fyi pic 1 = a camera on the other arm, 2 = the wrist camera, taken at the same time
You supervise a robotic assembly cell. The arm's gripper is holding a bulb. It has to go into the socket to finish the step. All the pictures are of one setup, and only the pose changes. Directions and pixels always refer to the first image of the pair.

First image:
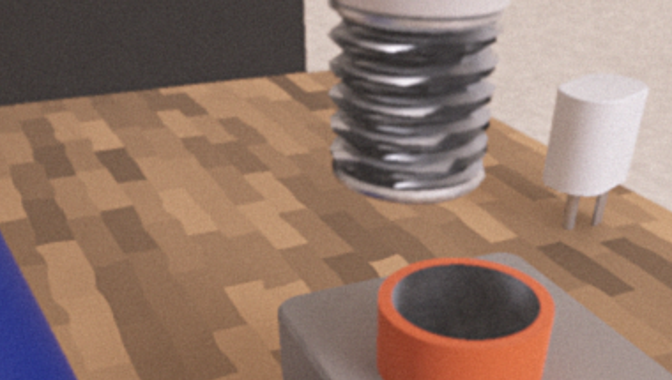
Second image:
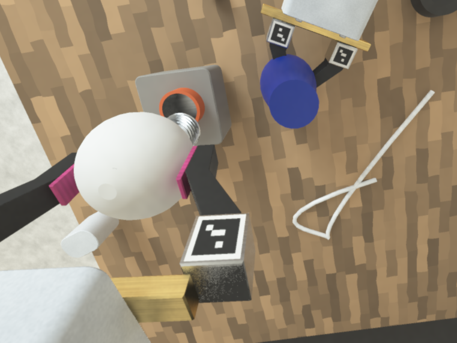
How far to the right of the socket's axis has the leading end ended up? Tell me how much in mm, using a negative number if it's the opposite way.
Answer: -11.8

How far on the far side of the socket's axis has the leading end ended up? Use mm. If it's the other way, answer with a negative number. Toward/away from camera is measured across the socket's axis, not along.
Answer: +4.9

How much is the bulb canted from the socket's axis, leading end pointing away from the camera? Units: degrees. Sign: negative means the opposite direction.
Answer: 0

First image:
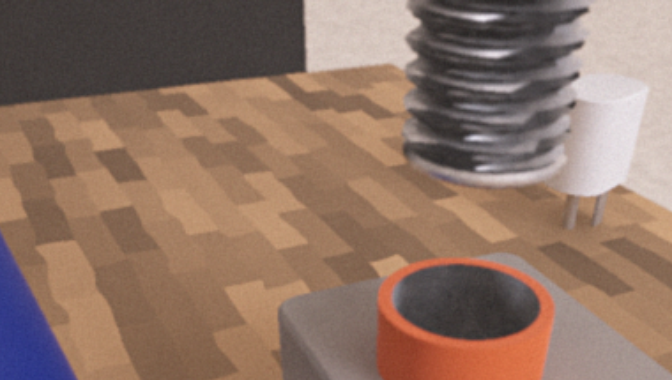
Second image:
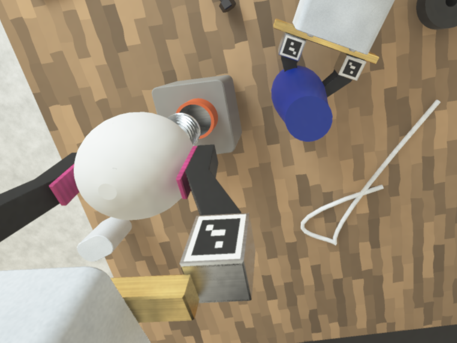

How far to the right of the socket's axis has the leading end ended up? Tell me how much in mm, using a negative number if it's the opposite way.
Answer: 0.0

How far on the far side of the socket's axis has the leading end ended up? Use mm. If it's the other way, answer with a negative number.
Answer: 0.0

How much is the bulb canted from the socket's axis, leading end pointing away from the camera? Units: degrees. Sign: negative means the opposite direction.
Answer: 0
